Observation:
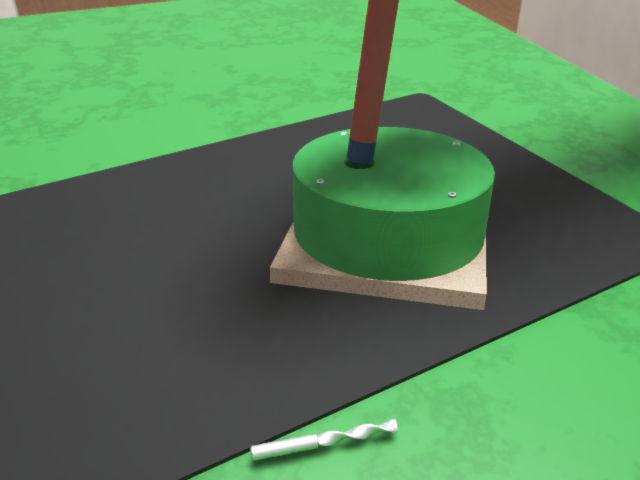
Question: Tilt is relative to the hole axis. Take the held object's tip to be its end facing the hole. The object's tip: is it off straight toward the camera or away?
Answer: Toward, by 2°.
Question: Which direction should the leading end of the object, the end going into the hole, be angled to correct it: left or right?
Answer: right
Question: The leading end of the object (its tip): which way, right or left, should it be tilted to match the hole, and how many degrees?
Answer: Right, 6°
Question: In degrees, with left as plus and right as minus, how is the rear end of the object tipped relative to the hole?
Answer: -6°
